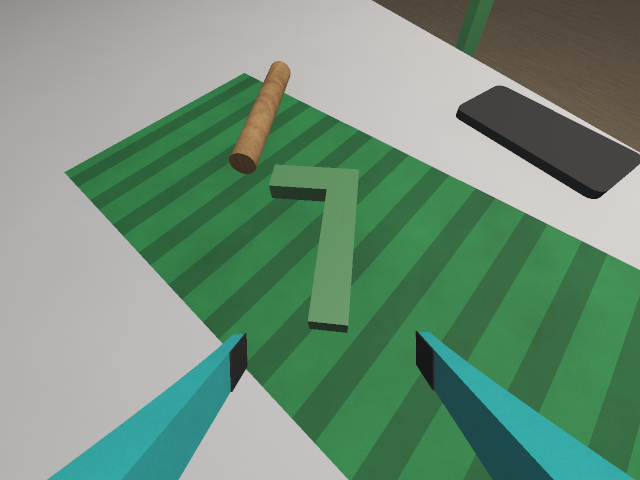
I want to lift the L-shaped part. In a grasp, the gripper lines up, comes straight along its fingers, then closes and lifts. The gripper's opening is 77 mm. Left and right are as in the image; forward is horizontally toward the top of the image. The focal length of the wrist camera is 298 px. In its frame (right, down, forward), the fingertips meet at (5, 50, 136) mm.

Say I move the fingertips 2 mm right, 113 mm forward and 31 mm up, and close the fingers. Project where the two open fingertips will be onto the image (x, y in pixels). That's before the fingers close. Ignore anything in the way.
(263, 135) and (396, 131)

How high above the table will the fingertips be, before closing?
69 mm

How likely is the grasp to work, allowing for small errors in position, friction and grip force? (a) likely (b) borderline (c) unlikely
c
